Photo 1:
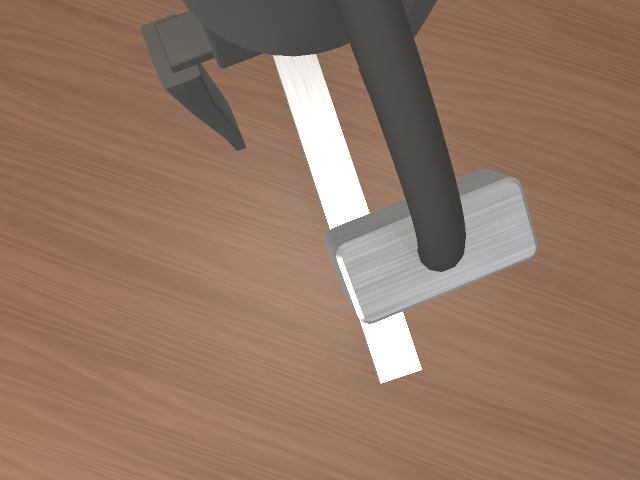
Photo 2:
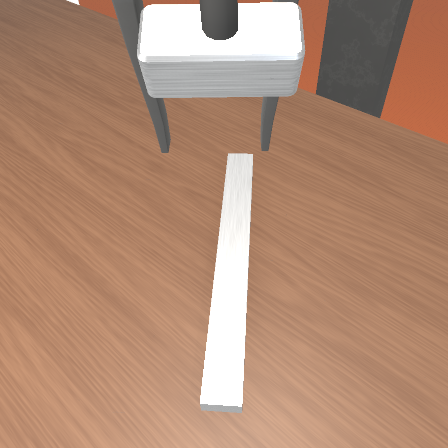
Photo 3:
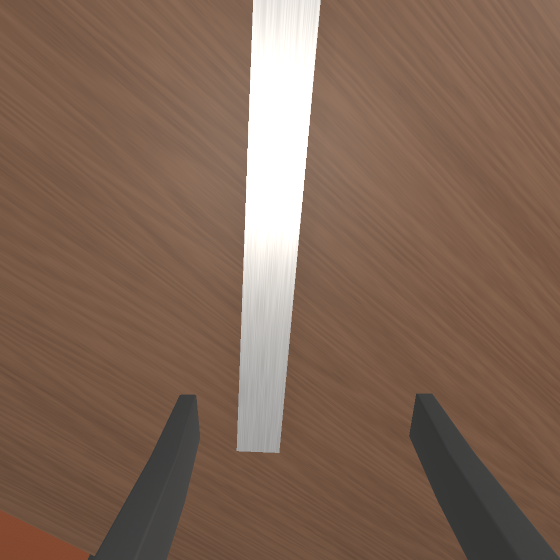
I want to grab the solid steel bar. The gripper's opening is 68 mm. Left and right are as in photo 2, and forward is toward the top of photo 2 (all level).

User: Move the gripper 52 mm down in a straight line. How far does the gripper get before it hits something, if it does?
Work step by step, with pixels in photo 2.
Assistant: Path of the gripper's tip: (215, 144) to (218, 196)
Height above the table: 104 mm to 52 mm
Nothing is in the way.
Answer: All the way
